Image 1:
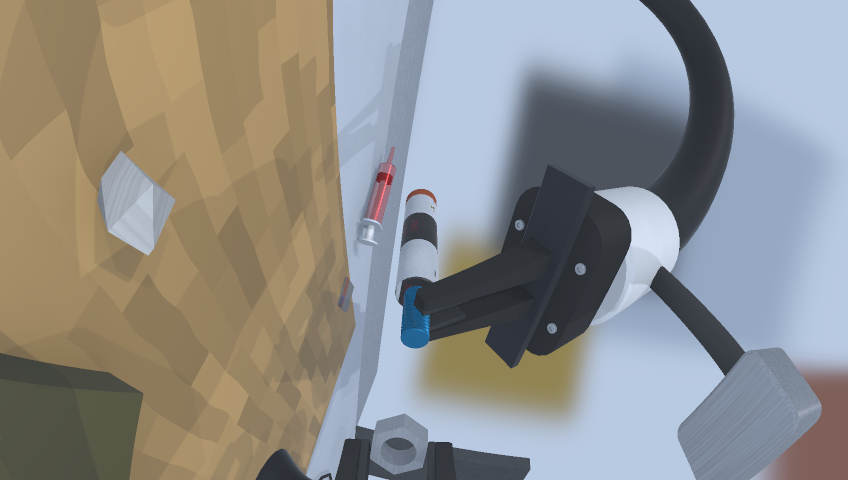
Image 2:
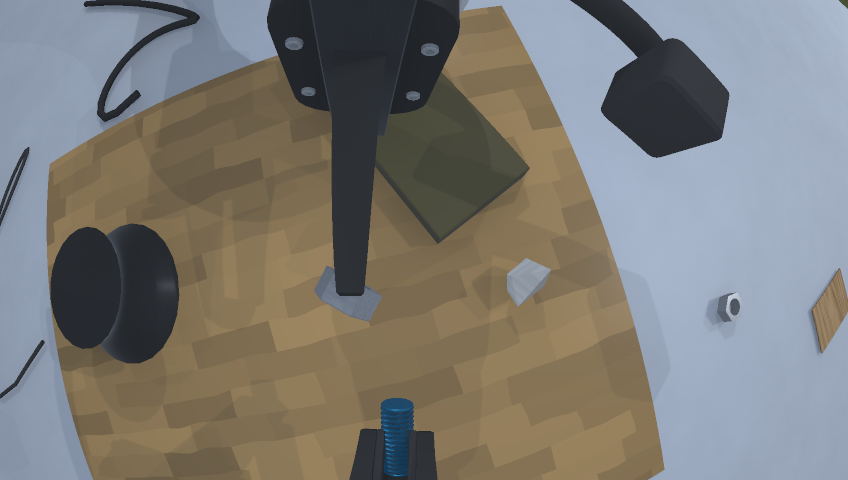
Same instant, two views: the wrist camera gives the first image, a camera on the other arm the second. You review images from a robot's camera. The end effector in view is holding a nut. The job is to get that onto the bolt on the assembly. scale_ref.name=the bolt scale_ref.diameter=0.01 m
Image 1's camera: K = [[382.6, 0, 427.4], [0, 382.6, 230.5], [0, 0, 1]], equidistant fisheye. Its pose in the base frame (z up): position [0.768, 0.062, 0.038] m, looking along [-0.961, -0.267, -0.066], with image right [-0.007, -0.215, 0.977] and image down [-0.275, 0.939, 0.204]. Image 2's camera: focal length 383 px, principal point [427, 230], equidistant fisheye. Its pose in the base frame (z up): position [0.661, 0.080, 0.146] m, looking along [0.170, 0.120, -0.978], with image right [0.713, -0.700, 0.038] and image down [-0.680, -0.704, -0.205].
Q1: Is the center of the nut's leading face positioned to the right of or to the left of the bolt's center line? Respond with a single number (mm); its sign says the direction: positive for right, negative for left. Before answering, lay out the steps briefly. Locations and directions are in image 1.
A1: Leading end at [400, 436], bolt at [414, 339]
Gap along the axis ≈ 28.6 mm
Pushed straight on, it lands at [404, 369]
Its miss has a component of 8.8 px left
Scale that way ≈ 2.87 px/mm
Offset = 8.8 / 2.87 = 3.1 mm
Answer: -3.1

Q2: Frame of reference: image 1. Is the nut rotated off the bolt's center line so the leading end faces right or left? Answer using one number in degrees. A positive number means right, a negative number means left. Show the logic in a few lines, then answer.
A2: Leading end at [400, 436]
10 mm back along its center line: [397, 454]
If it were straight, that would be at [398, 464]
The difference has a component of 1.0 px left
At about 3.41 px/mm, that's 1.0 / 3.41 = 0.3 mm
Its tail end leans asin(0.3 / 10) = 2° that way, so its leading end points right
Answer: +2

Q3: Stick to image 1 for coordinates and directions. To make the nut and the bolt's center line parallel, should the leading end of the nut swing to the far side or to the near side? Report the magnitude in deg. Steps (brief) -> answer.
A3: If it were straight, the nut would be seen about 61° from end-on
It's seen about 34° from end-on
Its tail end leans 61 - 34 = 27° to the near side, so its leading end points to the far side
Answer: 27° to the near side

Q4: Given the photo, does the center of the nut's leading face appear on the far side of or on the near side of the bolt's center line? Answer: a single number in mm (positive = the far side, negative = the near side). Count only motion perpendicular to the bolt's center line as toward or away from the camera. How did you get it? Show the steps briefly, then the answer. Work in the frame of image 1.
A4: Image 1: leading end at [400, 436], bolt at [414, 339]
Image 2: leading end at [340, 306], bolt at [397, 403]
Let g be the gap along the axis, d the offset away from image 1's camera, and s the offset to the right in image 1
s ≈ -3.1 mm
In image 1 it looks 31.8 mm out along the axis: 0.72 g + 0.7 d + 0.01 s = 31.8
In image 2 it looks -16.4 mm across the axis (right is positive): -1.0 d + 0.04 s = -16.4
Solving: g = 28.4 mm, d = 16.3 mm
Answer: +16.3

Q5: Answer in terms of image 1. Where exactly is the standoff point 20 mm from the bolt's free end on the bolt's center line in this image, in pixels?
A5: [412, 386]

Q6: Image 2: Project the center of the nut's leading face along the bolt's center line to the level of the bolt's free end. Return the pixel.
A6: [342, 398]
